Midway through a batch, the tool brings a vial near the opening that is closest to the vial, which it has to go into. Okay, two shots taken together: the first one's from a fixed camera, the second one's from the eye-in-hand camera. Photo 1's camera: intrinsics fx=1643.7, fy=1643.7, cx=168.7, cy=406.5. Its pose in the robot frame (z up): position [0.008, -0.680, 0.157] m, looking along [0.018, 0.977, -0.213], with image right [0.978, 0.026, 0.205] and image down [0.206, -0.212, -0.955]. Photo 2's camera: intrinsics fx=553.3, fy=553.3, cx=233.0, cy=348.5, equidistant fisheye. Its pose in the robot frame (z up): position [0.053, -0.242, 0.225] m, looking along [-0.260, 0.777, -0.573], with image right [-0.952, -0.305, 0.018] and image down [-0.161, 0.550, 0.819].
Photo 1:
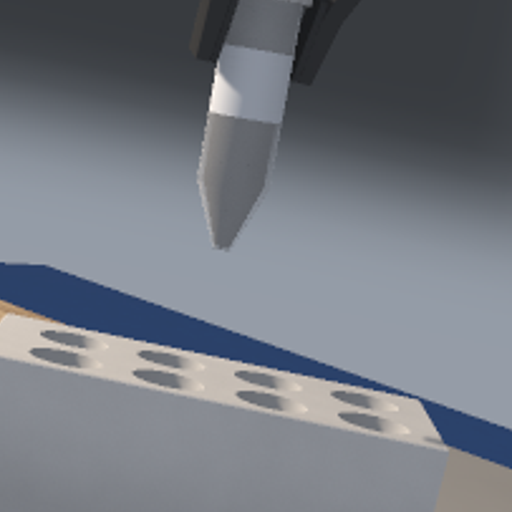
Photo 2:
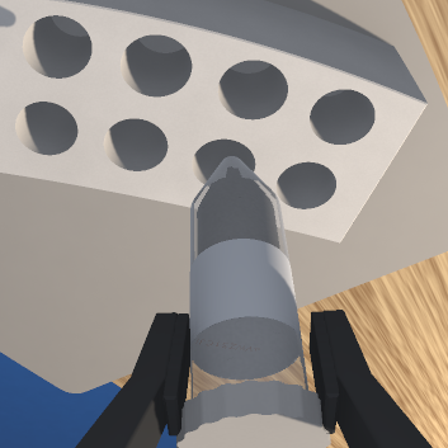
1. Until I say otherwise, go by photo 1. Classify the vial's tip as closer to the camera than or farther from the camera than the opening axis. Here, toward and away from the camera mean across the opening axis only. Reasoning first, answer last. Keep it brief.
Photo 1: leading end at [221, 248], opening at [168, 379]
Photo 2: leading end at [231, 164], opening at [253, 90]
Let g be the gap along the axis, d the offset away from photo 1's camera, and s the offset to the right in photo 1
s ≈ 7.8 mm
In photo 1 it looks 44.6 mm out along the axis: 0.98 g + 0.2 d = 44.6
In photo 2 it looks 20.3 mm out along the axis: 0.48 g + 0.8 d - 0.37 s = 20.3
Solving: g = 45.1 mm, d = 1.9 mm
Answer: Farther
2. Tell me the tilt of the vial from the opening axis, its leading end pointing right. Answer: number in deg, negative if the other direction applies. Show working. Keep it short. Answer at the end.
Leading end at [221, 248]
50 mm back along its center line: [249, 92]
If it were straight, that would be at [255, 93]
The difference has a component of 5.7 px left
At about 3.19 px/mm, that's 5.7 / 3.19 = 1.8 mm
Its tail end leans asin(1.8 / 50) = 2° that way, so its leading end points right
Answer: +2
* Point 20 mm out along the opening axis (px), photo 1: [181, 320]
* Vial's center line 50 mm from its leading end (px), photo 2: [242, 301]
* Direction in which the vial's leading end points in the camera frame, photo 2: [-0.05, -0.83, 0.56]
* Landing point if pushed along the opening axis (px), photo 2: [229, 89]
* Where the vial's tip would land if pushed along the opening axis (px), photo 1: [192, 383]
